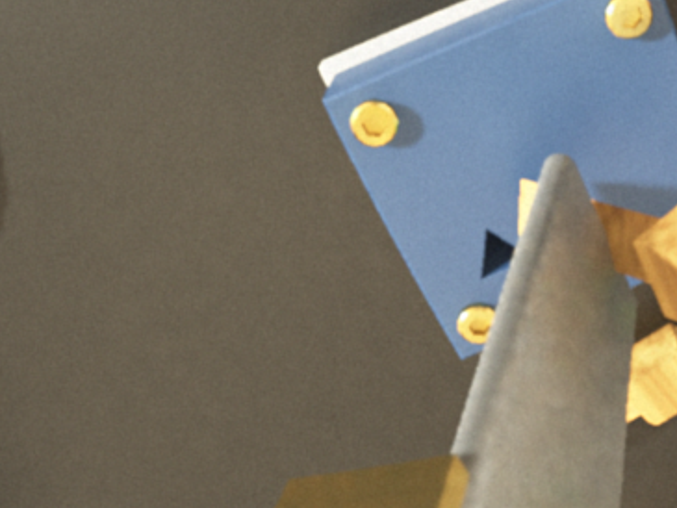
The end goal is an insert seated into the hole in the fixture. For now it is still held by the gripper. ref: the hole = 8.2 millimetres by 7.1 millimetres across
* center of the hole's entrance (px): (500,256)
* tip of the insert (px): (534,206)
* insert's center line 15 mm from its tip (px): (599,227)
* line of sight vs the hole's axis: 26.9 degrees
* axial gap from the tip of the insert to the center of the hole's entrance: 5.0 mm
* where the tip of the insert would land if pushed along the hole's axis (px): (530,192)

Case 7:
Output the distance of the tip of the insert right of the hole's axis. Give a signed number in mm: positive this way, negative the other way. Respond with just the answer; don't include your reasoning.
6.1

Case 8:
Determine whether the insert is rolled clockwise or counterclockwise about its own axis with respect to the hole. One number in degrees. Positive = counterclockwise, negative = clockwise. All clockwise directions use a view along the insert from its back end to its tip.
0.0

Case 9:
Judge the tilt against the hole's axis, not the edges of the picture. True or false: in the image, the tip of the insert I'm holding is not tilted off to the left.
False

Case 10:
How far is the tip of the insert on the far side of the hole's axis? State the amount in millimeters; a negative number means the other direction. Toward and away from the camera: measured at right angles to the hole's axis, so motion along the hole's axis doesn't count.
-8.9

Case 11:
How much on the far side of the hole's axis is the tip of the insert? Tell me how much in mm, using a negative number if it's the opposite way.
-8.9

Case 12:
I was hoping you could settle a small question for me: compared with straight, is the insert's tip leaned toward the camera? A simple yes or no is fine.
No

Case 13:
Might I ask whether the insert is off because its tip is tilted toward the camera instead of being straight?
No
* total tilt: 28.5 degrees
